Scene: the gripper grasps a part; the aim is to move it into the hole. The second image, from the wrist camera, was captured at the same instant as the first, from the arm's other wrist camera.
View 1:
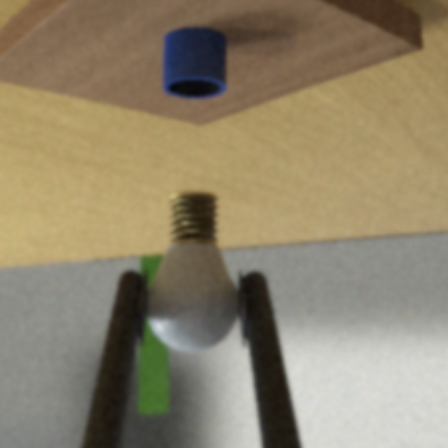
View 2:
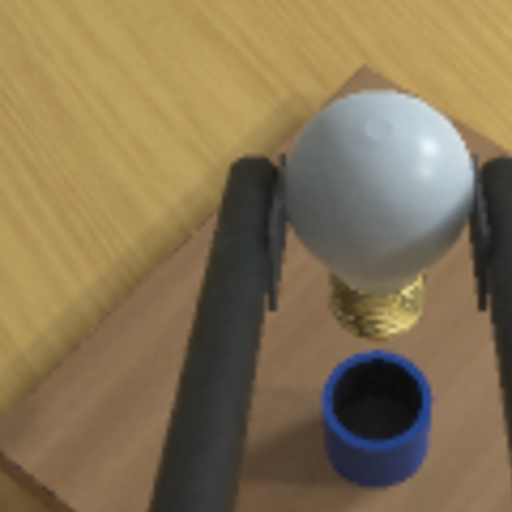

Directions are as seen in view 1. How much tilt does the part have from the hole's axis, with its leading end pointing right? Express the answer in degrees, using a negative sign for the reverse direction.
0
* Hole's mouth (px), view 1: (194, 88)
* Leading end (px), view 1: (194, 195)
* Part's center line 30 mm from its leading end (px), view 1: (192, 324)
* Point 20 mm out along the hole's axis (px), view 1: (193, 168)
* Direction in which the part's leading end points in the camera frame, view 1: [0.01, -1.00, 0.09]
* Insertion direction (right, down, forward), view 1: [0.01, -1.00, 0.09]
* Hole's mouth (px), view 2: (377, 399)
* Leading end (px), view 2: (377, 302)
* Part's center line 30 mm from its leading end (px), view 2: (378, 162)
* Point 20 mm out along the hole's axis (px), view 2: (378, 329)
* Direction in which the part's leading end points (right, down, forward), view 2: [-0.02, 0.59, 0.81]
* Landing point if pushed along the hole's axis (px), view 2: (375, 398)
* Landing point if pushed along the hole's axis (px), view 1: (195, 88)
